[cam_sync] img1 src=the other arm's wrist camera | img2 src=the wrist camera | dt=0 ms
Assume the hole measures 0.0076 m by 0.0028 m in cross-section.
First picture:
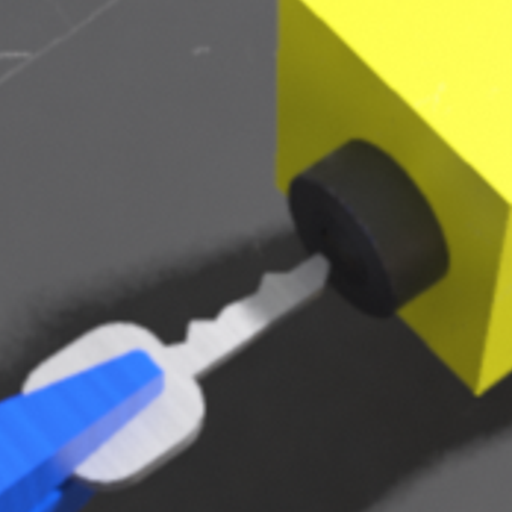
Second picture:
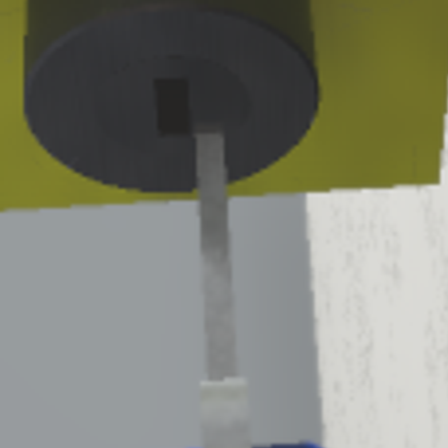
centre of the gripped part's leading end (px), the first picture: (323, 262)
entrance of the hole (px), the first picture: (339, 248)
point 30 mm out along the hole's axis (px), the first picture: (173, 361)
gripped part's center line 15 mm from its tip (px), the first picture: (242, 317)
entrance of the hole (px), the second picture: (172, 107)
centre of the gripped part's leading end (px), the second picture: (208, 131)
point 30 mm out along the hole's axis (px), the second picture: (185, 426)
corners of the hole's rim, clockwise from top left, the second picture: (153, 78), (187, 76), (191, 134), (158, 136)
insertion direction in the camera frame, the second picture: [-0.09, -0.76, 0.64]
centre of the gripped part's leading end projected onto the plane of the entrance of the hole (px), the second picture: (207, 112)
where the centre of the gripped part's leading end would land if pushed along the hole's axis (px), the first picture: (334, 254)
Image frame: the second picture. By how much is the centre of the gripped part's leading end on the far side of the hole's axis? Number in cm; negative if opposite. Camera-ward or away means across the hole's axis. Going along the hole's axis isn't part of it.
0.1
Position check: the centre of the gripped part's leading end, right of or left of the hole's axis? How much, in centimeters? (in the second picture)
0.3 cm right
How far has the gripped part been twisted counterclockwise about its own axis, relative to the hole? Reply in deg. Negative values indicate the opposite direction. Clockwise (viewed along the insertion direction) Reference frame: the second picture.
0
